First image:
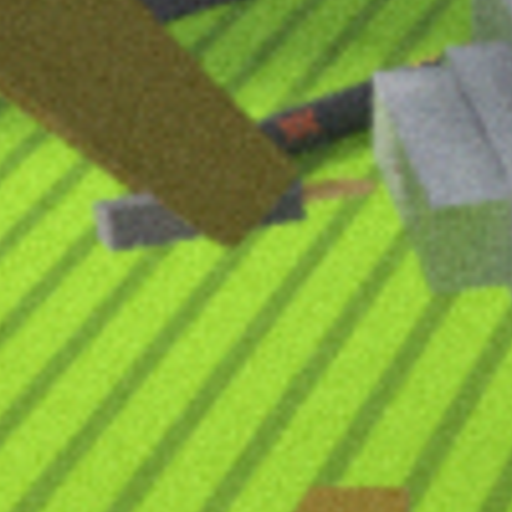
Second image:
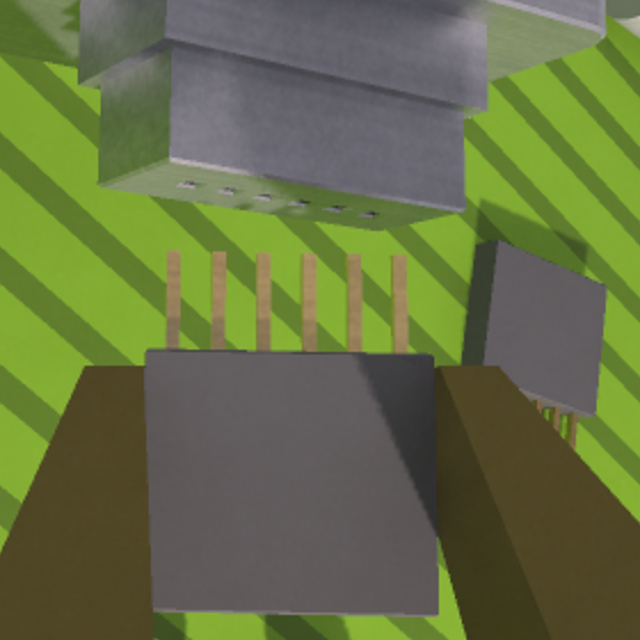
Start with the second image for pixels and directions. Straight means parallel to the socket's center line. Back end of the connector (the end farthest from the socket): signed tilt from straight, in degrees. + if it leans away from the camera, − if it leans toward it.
2°
